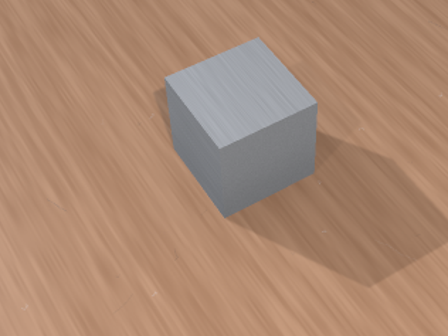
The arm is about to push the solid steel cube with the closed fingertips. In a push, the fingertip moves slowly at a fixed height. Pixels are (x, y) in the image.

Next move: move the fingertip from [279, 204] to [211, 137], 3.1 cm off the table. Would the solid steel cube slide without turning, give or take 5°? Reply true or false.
false
